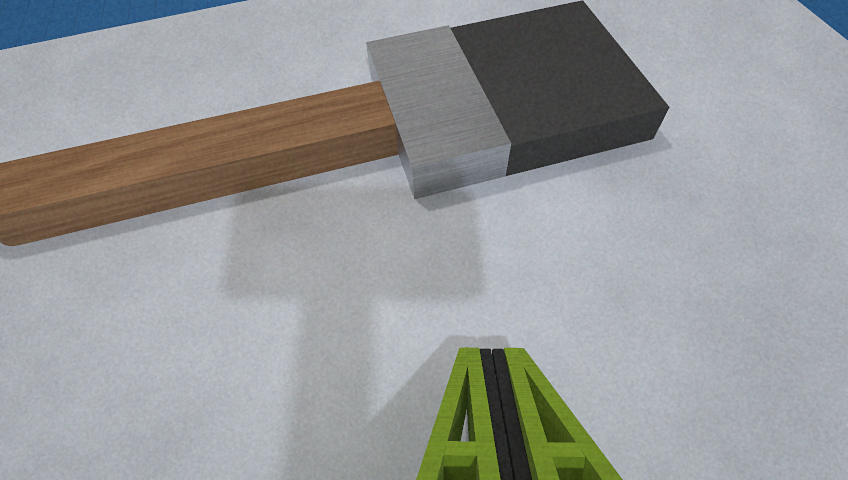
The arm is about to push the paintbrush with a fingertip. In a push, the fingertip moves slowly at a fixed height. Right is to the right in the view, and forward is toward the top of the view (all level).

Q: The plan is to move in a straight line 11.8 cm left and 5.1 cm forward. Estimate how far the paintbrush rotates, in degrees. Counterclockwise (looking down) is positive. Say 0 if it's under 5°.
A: -8

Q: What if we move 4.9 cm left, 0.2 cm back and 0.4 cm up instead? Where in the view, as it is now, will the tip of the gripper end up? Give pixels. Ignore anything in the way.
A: [237, 373]
